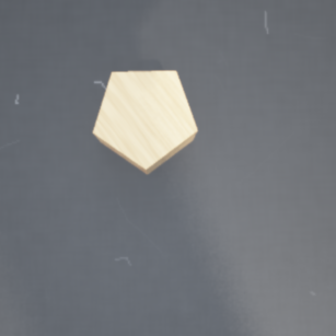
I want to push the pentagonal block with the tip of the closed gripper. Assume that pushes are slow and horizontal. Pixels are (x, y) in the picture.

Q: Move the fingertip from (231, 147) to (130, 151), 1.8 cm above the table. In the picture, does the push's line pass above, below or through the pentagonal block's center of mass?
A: Below it

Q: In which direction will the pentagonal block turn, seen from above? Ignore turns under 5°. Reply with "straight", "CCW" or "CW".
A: CW
